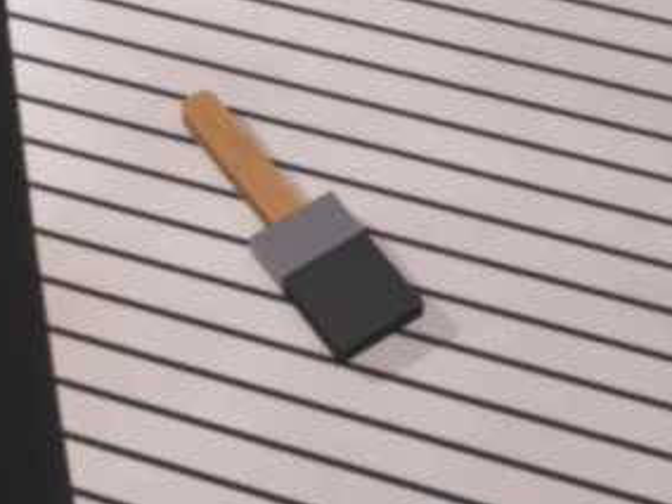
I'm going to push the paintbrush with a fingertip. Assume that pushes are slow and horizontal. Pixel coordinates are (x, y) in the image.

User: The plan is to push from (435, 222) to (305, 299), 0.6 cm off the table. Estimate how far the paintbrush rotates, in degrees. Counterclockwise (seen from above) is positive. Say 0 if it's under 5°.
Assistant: -31
